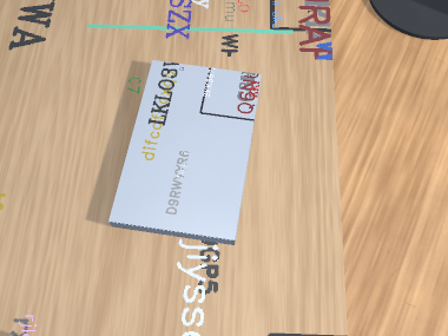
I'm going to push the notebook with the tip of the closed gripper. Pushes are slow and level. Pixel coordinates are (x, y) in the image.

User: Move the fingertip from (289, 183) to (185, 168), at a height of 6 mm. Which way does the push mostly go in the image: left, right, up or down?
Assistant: left

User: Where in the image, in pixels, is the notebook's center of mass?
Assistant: (190, 146)

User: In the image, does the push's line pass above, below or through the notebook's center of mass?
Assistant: Below it

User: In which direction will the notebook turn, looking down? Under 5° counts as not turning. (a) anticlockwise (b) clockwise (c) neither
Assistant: b
